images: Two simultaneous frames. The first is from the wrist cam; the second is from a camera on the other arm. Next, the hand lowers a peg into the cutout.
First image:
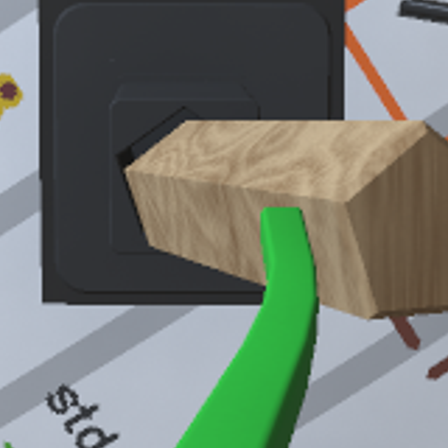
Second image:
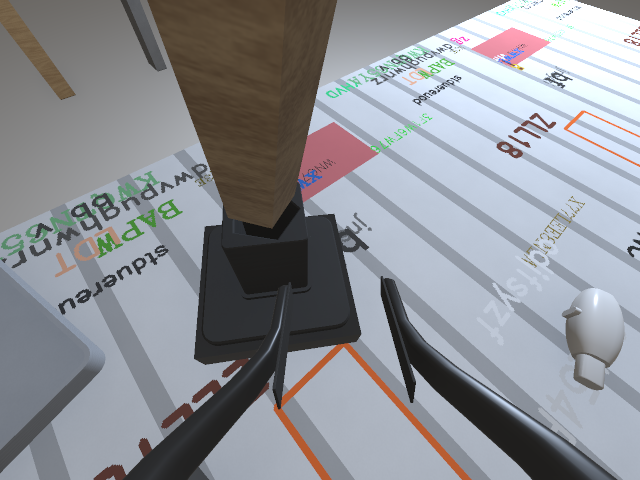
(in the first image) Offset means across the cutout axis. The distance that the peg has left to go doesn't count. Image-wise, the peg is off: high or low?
Low
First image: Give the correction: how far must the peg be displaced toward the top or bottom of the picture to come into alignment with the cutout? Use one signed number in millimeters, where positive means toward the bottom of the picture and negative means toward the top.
-0.9 mm
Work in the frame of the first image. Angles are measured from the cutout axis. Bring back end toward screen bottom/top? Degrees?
Toward screen bottom, 6°
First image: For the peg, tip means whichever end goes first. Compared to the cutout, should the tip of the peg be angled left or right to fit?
Right.
